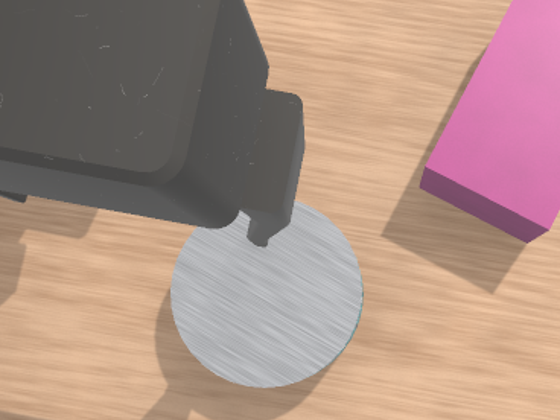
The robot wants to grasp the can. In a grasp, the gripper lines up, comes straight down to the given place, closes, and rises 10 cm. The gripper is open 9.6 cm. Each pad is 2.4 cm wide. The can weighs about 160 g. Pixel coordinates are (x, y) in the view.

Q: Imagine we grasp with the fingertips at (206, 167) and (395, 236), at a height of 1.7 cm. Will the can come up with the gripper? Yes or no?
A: No
